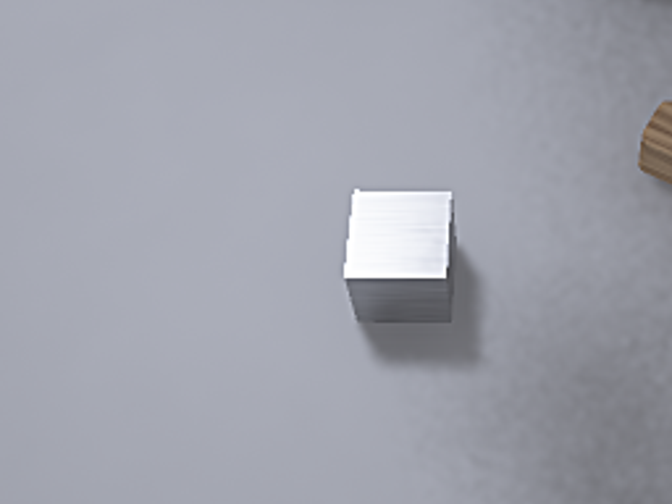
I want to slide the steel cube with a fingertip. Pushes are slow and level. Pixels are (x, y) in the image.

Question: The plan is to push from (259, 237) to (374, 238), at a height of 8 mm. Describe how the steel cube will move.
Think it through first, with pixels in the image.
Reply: In the image, it goes mostly right.
The center of mass is at (403, 257). Projected to the push's height, it's at (405, 269).
The push's line passes above the center of mass.
Pushing right, above the center of mass, turns it clockwise.
Answer: It slides, and turns clockwise by about 20° (seen from above).
